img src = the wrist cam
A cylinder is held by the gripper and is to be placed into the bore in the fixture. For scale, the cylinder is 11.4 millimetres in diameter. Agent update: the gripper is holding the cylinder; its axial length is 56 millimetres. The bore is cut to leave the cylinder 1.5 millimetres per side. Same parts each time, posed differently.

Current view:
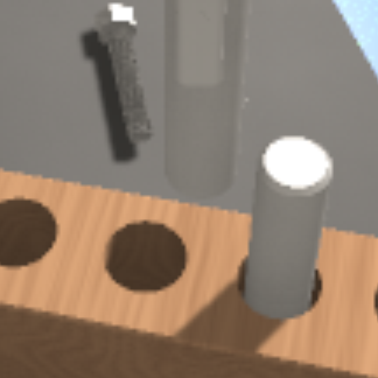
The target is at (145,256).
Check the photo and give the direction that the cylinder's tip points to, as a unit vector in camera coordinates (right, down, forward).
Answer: [0.01, 0.71, 0.71]

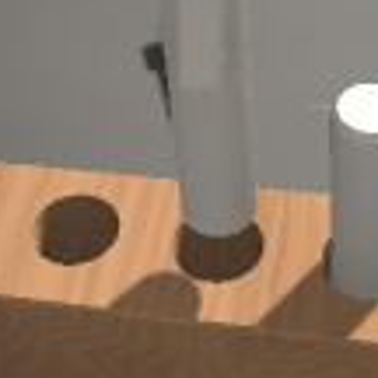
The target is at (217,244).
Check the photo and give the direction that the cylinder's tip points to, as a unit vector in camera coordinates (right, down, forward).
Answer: [0.09, 0.82, 0.56]

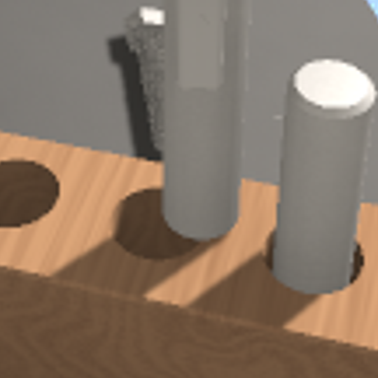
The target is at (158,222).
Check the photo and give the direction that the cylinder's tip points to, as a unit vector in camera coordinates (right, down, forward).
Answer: [0.01, 0.83, 0.56]

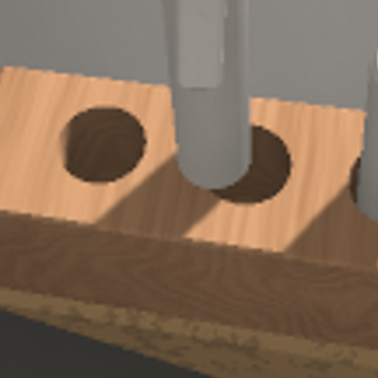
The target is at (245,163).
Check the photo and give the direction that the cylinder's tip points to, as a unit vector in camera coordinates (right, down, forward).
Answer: [0.07, 0.68, 0.73]

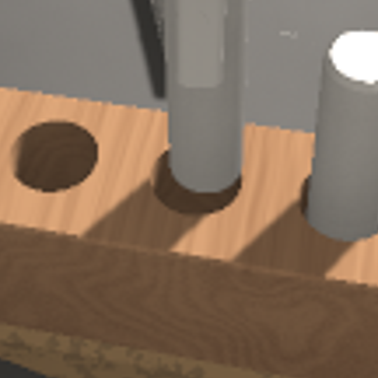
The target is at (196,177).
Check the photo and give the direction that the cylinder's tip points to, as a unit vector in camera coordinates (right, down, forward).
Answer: [0.04, 0.69, 0.72]

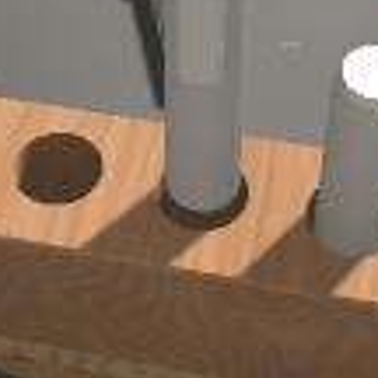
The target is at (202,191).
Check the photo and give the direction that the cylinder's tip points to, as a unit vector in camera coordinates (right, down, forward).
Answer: [0.02, 0.75, 0.67]

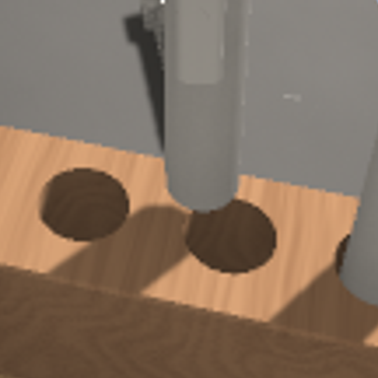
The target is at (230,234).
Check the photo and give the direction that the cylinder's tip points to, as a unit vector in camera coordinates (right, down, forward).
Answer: [0.02, 0.75, 0.67]

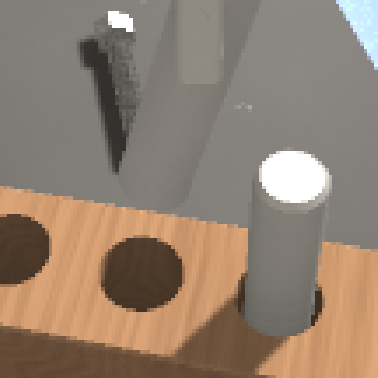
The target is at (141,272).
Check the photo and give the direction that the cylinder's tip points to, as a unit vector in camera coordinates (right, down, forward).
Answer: [-0.21, 0.73, 0.65]
